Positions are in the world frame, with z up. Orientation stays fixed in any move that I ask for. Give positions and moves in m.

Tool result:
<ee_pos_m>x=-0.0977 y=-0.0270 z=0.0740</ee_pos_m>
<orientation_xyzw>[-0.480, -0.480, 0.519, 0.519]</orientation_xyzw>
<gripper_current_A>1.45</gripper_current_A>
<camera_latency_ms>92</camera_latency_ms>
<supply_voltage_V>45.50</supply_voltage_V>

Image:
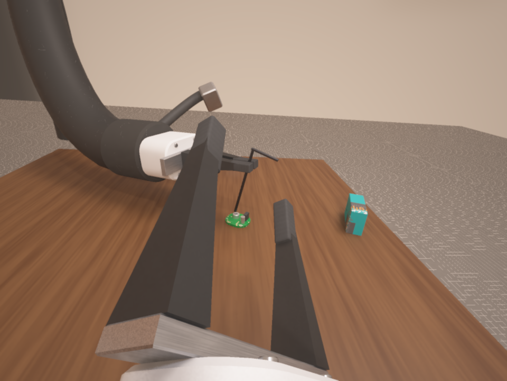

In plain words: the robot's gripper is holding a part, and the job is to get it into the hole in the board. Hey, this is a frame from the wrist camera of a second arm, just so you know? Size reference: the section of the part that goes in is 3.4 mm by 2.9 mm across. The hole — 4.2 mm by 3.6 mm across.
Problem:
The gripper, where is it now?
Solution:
x=-0.0977 y=-0.0270 z=0.0740
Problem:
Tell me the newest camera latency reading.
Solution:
92 ms
